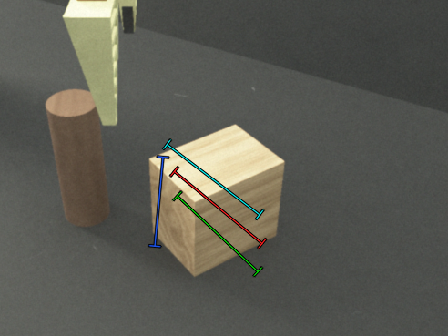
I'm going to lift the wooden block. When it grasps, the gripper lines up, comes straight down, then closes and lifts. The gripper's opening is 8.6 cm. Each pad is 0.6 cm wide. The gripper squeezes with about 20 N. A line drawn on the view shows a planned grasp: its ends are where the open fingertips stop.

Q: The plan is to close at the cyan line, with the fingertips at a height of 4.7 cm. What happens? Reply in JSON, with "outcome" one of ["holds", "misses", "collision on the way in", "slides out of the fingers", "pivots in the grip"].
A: {"outcome": "holds"}
